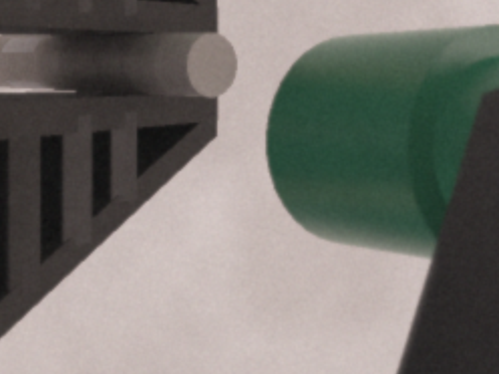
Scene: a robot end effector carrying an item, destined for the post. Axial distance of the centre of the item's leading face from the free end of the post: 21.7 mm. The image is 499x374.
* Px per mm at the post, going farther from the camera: 9.4
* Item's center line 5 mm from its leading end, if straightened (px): (409, 143)

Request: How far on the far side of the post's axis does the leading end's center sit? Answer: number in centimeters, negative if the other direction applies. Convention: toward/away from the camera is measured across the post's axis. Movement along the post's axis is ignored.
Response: -0.59
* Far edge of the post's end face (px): (237, 66)

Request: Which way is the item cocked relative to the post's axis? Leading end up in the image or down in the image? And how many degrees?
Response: Down, 1.4°
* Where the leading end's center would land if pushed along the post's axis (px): (150, 124)
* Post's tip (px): (212, 65)
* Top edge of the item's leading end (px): (355, 35)

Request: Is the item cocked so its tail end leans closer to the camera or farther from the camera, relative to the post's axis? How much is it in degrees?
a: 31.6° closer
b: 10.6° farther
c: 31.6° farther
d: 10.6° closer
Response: d

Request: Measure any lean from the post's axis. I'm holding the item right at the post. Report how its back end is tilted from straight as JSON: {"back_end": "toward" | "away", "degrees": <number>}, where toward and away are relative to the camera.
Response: {"back_end": "toward", "degrees": 10.6}
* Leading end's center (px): (352, 139)

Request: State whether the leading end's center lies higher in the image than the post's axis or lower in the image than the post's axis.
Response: Lower

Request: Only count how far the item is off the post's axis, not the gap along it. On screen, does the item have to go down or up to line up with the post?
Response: Up
